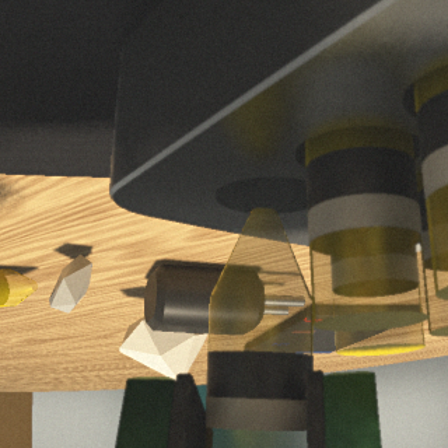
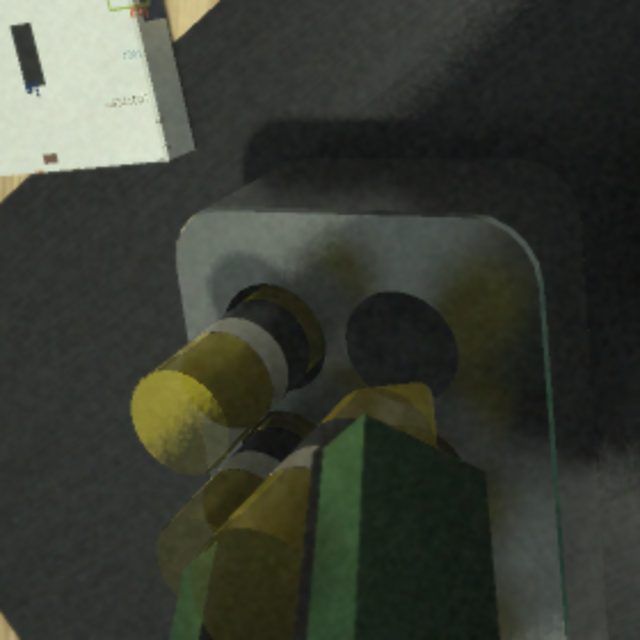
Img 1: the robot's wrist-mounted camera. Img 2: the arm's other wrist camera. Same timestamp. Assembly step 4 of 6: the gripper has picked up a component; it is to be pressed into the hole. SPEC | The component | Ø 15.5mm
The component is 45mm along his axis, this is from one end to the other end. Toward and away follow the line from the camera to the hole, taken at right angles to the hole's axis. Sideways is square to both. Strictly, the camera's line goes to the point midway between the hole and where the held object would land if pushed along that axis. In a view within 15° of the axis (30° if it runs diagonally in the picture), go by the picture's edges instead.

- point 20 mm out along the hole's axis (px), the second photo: [342, 421]
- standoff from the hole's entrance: 4.6 mm
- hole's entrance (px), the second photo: [400, 348]
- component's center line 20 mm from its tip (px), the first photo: [260, 339]
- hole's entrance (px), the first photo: [270, 196]

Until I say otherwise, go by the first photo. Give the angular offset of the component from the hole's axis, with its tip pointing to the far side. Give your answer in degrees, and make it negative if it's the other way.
-3

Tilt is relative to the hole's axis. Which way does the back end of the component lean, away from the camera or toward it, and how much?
Away from the camera, 3 degrees.
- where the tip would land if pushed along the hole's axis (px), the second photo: [431, 379]

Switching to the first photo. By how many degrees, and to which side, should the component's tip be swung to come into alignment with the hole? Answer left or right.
3 degrees, left

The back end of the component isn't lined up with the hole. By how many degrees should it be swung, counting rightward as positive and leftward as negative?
+3°
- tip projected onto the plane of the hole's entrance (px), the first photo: [264, 183]

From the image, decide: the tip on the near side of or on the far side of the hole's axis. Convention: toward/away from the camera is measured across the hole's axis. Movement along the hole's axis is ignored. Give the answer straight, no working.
near side
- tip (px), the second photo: [420, 395]
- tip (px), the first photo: [264, 211]
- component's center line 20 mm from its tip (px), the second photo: [363, 468]
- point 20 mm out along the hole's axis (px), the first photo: [274, 316]
